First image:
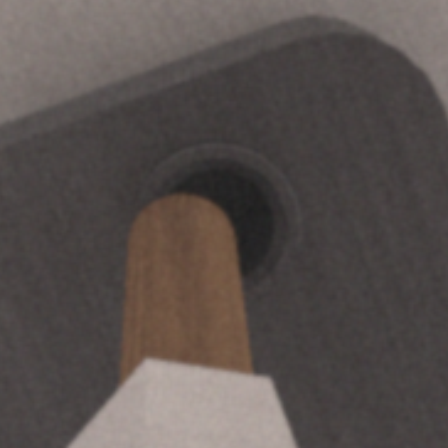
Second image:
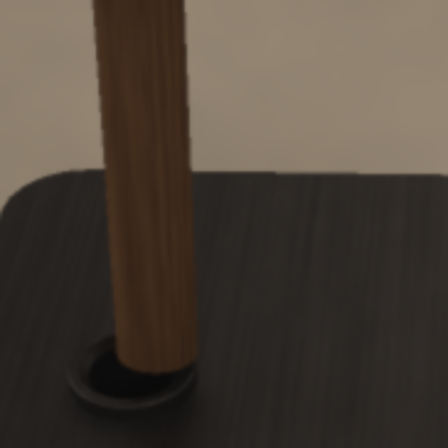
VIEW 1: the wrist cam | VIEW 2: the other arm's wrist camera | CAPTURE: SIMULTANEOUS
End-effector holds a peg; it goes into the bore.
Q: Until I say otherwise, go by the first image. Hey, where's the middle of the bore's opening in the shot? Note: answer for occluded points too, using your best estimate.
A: (216, 228)
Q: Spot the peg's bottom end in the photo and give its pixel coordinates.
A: (181, 246)
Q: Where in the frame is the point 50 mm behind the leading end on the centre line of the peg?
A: (188, 440)
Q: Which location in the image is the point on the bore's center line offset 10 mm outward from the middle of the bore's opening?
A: (216, 245)
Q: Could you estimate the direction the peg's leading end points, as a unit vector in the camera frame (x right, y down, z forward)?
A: [-0.02, -0.31, 0.95]
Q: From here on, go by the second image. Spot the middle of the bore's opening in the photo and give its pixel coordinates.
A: (131, 364)
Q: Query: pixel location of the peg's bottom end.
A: (158, 351)
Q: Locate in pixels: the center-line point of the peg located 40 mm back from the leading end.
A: (143, 81)
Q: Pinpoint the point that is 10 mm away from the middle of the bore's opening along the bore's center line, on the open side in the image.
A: (124, 308)
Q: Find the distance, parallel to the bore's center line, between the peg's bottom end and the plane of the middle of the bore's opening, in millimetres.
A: 2 mm
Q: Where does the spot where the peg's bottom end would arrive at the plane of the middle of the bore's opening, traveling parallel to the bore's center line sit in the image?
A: (159, 364)
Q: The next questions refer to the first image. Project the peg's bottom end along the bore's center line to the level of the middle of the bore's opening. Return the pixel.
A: (182, 242)
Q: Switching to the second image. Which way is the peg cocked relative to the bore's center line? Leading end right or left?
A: left
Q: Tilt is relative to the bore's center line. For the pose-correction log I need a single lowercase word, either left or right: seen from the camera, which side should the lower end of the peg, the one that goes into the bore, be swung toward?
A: right
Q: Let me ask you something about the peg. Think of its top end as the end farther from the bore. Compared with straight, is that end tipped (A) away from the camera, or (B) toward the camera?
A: A
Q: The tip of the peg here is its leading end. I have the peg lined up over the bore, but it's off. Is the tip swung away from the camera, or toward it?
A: Toward the camera.
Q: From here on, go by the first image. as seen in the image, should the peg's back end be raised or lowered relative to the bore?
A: it should be raised.
